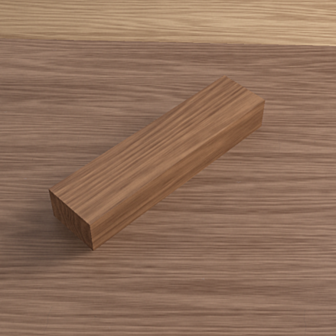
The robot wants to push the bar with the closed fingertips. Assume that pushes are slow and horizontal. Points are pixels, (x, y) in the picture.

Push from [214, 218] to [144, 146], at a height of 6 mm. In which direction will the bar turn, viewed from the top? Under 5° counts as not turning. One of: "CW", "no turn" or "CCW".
CW
